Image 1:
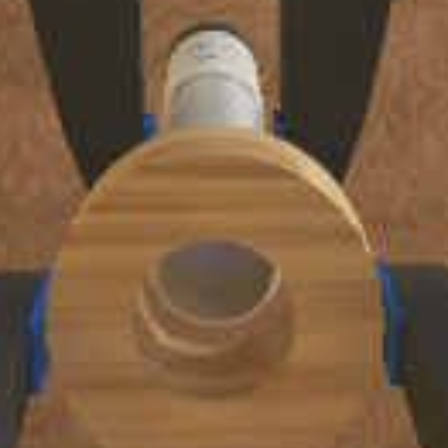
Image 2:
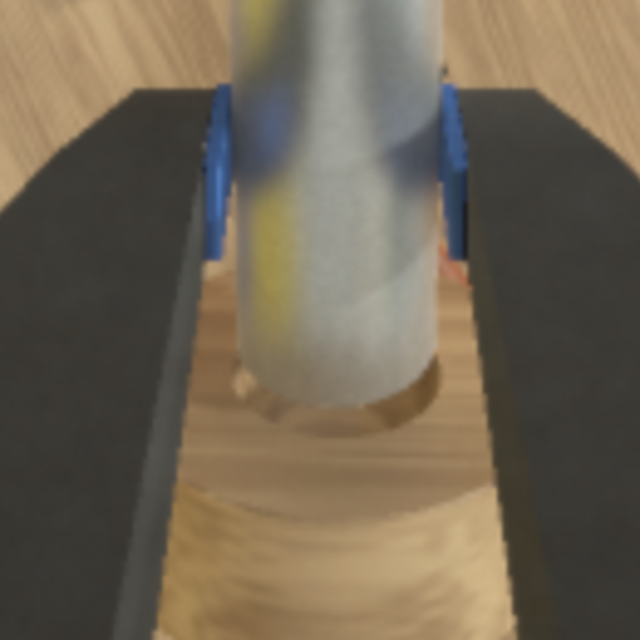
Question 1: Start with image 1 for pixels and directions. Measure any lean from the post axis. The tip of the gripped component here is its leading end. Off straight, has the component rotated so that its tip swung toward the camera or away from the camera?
Away from the camera
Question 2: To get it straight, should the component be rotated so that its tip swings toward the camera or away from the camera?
Toward the camera
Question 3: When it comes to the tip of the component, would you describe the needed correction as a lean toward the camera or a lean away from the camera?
Toward
